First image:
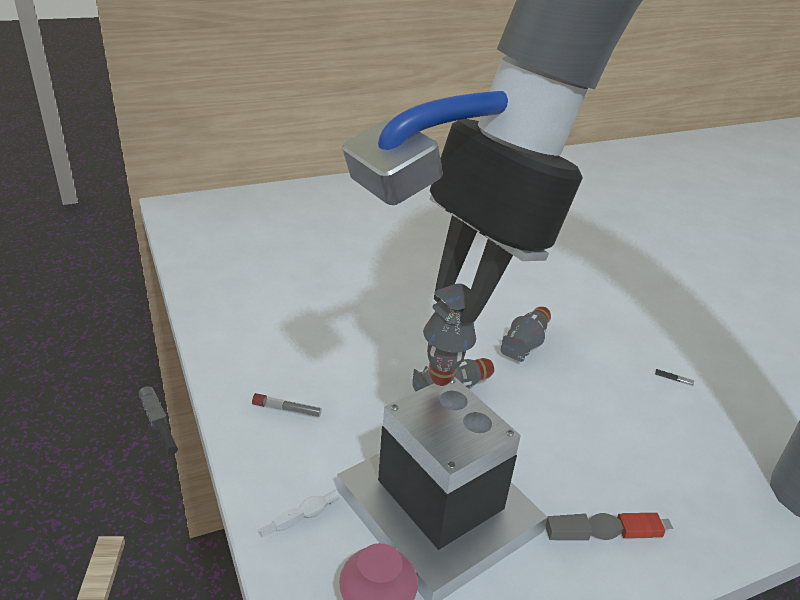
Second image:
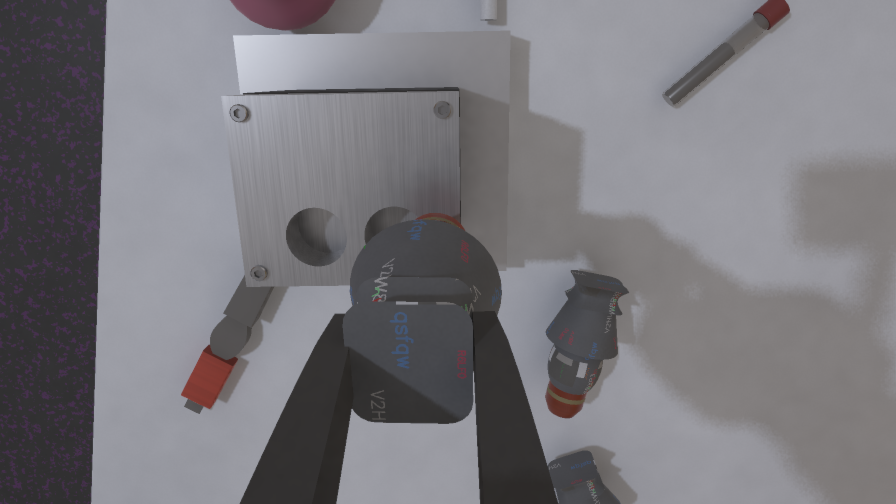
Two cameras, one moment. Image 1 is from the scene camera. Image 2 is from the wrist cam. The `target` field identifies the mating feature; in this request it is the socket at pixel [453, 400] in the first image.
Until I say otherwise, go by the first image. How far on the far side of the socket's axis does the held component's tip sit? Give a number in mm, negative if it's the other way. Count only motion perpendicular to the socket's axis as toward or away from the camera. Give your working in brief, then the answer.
The first image: leading end at [440, 378], socket at [453, 400]
The second image: leading end at [437, 238], socket at [394, 236]
Let g be the gap along the axis, d the offset away from the first image's camera, and s the offset to the right in the first image
s ≈ -12.3 mm
In the first image it looks 14.5 mm out along the axis: 0.73 g + 0.68 d + 0.01 s = 14.5
In the second image it looks 13.4 mm across the axis (right is positive): 0.92 d - 0.39 s = 13.4
Solving: g = 11.3 mm, d = 9.4 mm
=> 9.4
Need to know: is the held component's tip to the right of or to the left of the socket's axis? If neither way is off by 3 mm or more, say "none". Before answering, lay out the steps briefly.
Leading end at [440, 378], socket at [453, 400]
Gap along the axis ≈ 11.3 mm
Pushed straight in, it lands at [438, 389]
Its miss has a component of 16.0 px to the left
Scale that way ≈ 1.31 px/mm
Offset = 16.0 / 1.31 = 12.2 mm
=> left
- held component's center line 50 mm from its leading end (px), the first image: [451, 328]
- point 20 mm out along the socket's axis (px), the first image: [456, 380]
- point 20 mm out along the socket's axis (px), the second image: [388, 253]
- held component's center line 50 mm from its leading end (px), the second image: [422, 303]
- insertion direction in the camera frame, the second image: [0.01, -0.30, 0.95]
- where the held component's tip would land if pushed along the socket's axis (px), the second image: [438, 229]
